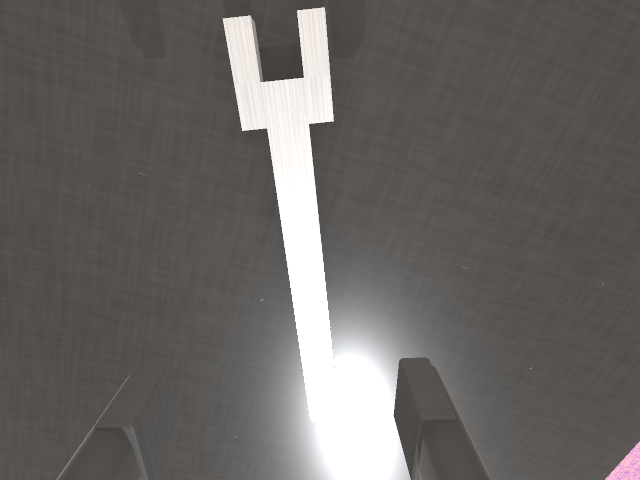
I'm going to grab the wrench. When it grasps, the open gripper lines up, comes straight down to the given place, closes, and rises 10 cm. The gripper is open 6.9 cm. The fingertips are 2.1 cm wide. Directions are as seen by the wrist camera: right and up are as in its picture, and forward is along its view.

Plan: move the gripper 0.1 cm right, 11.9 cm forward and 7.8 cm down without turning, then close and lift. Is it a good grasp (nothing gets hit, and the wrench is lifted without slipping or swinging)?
No.

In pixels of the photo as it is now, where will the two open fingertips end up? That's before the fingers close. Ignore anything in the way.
[253, 426] and [356, 424]
